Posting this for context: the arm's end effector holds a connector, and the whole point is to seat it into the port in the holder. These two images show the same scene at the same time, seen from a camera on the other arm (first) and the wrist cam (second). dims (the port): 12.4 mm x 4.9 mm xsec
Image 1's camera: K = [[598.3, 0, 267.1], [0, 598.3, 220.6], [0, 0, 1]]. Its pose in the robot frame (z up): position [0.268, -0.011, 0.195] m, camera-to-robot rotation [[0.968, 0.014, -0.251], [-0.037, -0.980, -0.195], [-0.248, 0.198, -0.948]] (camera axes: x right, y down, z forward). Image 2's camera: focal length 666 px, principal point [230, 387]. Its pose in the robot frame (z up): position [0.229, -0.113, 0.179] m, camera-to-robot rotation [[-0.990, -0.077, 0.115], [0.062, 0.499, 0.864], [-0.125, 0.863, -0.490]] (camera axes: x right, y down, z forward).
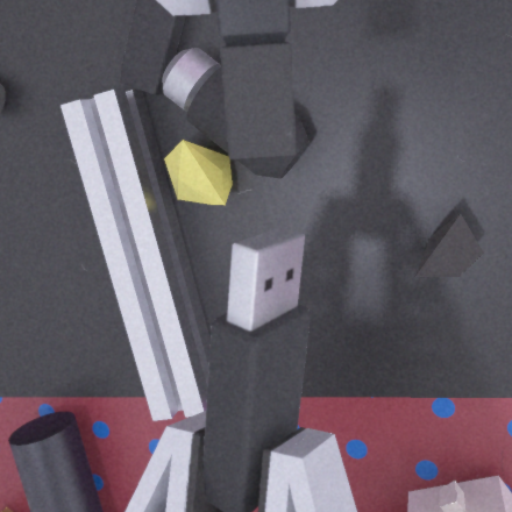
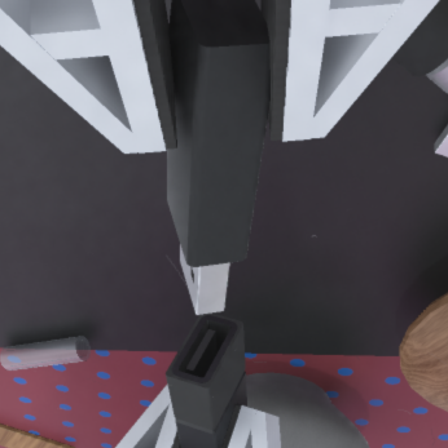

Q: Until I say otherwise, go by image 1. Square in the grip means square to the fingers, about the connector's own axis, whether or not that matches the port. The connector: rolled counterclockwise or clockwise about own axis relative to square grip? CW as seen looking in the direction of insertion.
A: Counterclockwise
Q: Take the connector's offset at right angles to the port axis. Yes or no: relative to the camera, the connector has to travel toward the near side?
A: Yes
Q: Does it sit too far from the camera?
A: Yes.
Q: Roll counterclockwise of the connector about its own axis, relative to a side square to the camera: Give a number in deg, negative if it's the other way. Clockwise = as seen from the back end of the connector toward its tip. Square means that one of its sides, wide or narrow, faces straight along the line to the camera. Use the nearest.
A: 34.5
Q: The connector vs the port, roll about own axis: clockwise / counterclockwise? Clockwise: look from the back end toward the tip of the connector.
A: Counterclockwise
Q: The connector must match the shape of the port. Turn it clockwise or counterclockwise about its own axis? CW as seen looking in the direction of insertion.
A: Clockwise
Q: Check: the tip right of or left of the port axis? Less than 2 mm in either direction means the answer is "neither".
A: neither
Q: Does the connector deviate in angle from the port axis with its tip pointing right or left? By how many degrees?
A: Right, 8.5°
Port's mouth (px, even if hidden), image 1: [262, 145]
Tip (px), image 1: [270, 238]
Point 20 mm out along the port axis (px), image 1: [271, 283]
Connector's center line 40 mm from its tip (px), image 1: [249, 470]
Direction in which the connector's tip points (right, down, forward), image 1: [0.08, -0.95, -0.29]
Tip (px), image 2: [201, 284]
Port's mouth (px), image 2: [205, 347]
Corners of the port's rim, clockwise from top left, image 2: [206, 319], [232, 326], [203, 378], [177, 370]
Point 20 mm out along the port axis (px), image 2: [194, 262]
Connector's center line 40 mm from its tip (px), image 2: [219, 38]
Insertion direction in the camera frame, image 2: [0.05, 0.59, 0.81]
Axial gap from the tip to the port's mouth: 14 mm
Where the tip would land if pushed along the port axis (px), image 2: [207, 340]
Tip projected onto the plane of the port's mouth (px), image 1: [264, 143]
